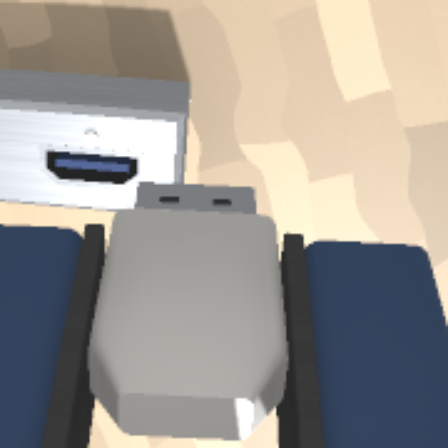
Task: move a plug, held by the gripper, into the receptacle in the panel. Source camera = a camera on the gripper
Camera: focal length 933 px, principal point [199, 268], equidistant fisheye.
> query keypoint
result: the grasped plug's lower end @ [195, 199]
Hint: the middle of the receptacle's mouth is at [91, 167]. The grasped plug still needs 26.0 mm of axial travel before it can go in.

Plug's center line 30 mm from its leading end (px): [188, 356]
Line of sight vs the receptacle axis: 29 deg
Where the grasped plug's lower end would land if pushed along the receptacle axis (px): [207, 112]
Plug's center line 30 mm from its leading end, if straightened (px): [174, 354]
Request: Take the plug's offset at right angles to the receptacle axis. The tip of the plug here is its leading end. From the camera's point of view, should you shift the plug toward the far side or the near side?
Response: The far side
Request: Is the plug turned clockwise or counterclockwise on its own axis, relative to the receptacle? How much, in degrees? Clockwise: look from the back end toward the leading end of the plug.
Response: Counterclockwise, 1 deg
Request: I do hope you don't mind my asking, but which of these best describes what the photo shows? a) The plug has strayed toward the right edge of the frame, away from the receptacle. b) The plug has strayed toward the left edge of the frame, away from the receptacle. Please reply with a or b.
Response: a
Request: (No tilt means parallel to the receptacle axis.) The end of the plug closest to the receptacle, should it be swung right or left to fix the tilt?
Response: It should be swung right.
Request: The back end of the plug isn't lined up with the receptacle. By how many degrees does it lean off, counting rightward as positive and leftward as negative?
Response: +2°
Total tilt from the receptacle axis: 2 deg
